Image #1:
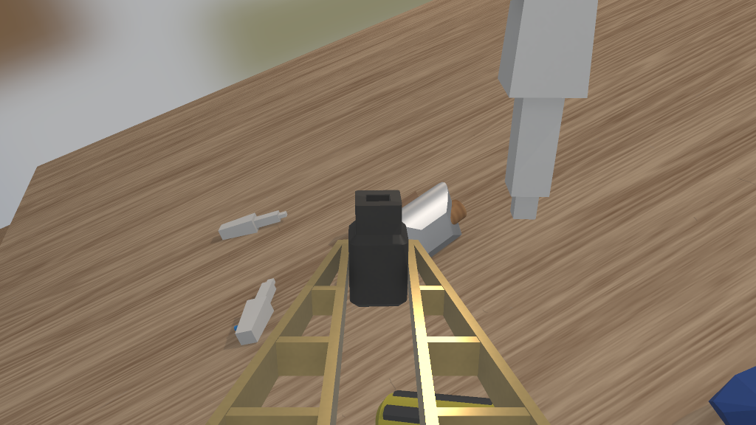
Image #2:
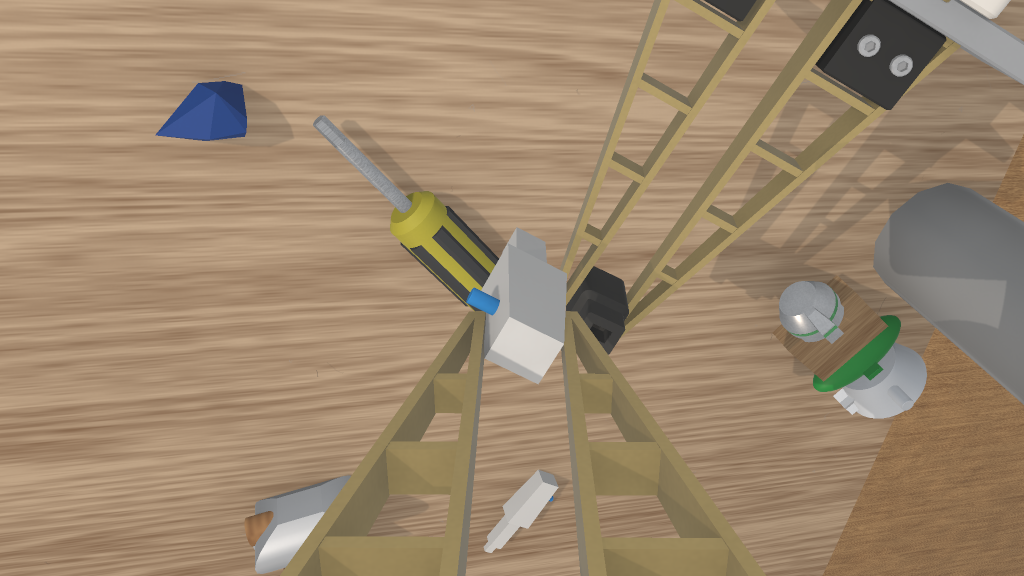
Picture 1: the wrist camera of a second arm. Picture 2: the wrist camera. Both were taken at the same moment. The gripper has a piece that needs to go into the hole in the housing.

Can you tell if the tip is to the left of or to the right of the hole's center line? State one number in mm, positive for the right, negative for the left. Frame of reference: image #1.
28.1
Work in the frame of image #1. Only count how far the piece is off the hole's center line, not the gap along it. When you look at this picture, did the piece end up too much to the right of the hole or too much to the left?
right
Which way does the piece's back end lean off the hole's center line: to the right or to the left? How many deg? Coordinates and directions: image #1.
1° right
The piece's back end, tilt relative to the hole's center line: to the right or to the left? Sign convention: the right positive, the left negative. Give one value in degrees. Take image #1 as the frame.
1
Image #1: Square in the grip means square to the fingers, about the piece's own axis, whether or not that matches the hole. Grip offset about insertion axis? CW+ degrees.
+29°
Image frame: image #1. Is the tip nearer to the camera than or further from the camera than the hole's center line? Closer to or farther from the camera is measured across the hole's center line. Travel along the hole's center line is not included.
Nearer
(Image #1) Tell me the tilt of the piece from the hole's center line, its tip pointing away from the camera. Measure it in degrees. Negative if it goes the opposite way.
4
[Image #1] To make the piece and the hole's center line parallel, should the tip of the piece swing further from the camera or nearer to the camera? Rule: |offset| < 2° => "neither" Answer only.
Nearer
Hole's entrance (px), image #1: (378, 197)
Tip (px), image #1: (522, 215)
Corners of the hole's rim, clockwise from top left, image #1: (366, 194), (389, 194), (389, 200), (366, 201)
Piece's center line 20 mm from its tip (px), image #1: (537, 112)
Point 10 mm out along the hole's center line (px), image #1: (378, 151)
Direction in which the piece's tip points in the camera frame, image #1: [-0.01, 0.88, 0.48]
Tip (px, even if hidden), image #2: (523, 237)
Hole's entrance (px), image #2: (599, 333)
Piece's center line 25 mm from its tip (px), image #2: (524, 283)
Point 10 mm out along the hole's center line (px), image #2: (601, 357)
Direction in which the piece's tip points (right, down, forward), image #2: [0.01, -0.39, 0.92]
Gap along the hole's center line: 2.1 mm
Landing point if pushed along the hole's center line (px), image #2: (524, 233)
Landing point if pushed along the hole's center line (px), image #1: (521, 225)
